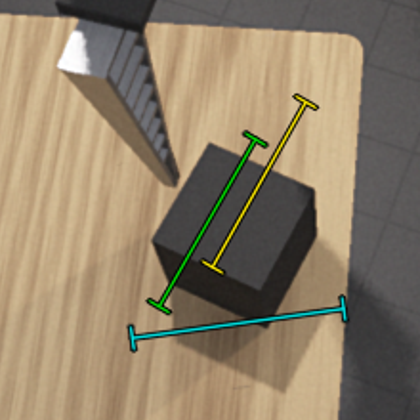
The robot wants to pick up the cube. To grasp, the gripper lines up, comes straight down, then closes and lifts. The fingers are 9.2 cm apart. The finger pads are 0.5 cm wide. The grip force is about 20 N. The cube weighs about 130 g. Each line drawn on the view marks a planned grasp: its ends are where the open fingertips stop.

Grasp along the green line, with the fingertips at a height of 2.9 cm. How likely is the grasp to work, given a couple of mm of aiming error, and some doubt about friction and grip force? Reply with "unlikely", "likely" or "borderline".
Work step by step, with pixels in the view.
Open fingertips: (159, 306) and (255, 139)
Way in: clear.
The fingers overlap it by 2.3 cm from their tips.
Width at the pads: 5.2 cm
Once gripped, the pads press on it head-on.
Weight: about 130 g
Center of mass: (238, 237), 1.6 cm horizontally from the middle of where it's gripped
The pads can hold that.
Answer: likely
